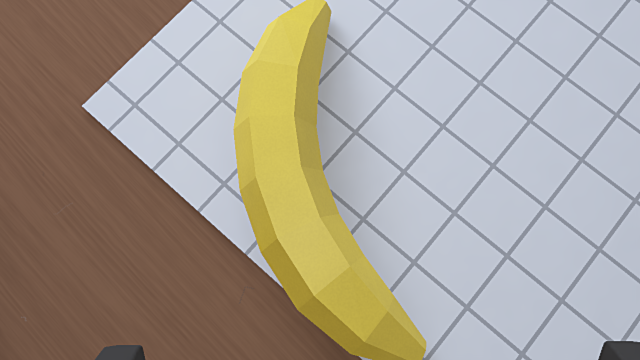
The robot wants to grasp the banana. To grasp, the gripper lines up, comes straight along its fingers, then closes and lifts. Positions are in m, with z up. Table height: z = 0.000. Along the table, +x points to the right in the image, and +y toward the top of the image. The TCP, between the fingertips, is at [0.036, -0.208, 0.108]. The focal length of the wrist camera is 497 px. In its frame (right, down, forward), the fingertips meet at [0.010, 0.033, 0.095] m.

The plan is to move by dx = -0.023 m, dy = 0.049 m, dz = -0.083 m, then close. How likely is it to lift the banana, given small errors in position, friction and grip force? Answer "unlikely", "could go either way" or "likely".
could go either way

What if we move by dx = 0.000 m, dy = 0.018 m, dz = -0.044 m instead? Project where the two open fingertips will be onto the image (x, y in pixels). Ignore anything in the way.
[202, 273] and [508, 270]

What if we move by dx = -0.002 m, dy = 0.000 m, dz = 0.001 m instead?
[132, 357] and [594, 353]

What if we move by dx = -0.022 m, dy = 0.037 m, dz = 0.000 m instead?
[51, 169] and [470, 166]

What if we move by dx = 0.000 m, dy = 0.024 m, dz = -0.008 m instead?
[166, 235] and [566, 232]

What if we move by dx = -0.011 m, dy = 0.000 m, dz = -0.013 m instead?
[112, 350] and [515, 346]
